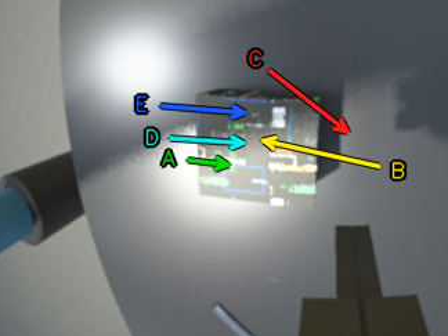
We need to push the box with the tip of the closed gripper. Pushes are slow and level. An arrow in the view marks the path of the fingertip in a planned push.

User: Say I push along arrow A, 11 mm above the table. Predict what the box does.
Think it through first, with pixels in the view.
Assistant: The push goes from (188, 160) to (227, 164).
In the view, it goes mostly right.
The center of mass is at (261, 143). Projected to the push's height, it's at (264, 139).
The push's line passes below the center of mass.
Pushing right, below the center of mass, turns it counterclockwise.
Answer: It slides, and turns counterclockwise by about 15° (seen from above).
